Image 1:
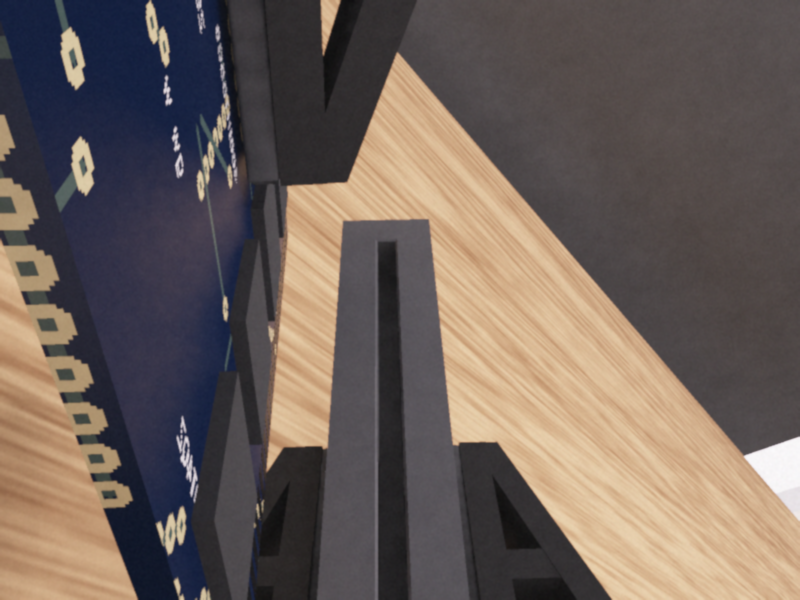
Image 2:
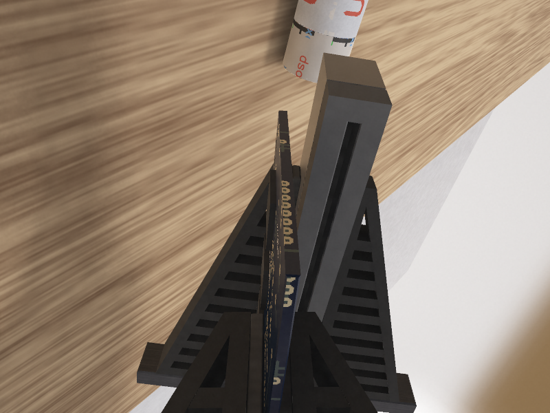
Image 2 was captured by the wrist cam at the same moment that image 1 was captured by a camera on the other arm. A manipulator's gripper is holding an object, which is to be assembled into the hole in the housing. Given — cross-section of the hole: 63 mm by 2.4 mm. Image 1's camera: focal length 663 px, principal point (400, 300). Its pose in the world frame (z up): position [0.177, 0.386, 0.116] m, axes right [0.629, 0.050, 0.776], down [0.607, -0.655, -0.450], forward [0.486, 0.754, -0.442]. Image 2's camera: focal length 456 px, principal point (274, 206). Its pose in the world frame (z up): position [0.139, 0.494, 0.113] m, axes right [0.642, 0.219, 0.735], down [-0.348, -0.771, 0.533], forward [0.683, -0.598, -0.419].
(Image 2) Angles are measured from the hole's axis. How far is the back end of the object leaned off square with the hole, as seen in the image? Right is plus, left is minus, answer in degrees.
3°

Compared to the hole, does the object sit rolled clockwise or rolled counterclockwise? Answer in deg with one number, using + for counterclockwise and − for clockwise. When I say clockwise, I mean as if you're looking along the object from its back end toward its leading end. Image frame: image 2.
+3

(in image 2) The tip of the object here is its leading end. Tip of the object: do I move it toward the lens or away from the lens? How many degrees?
Toward the lens, 4°

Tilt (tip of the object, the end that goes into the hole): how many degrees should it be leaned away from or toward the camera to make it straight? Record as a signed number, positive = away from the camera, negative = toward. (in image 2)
-4°

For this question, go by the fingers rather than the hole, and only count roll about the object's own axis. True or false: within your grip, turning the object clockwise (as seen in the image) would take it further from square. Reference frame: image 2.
True

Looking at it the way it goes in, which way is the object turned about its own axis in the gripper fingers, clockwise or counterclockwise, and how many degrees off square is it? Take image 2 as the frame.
5° clockwise

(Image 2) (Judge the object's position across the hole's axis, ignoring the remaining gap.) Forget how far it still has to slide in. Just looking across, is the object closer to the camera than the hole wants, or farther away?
closer

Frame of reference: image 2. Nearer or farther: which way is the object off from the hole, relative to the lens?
Nearer
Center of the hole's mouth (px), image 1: (390, 429)
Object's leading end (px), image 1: (264, 404)
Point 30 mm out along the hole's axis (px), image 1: (382, 152)
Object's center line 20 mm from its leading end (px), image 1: (241, 222)
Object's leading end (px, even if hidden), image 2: (269, 241)
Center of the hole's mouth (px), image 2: (320, 244)
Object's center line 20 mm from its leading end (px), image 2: (269, 306)
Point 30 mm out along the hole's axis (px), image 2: (326, 356)
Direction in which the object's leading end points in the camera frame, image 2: [-0.01, -0.55, 0.84]
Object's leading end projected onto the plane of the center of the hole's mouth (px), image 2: (270, 233)
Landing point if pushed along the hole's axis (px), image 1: (268, 423)

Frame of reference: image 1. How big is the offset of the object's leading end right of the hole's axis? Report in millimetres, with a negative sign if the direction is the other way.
-11.6

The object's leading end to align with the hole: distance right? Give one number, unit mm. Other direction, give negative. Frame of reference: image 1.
+11.6
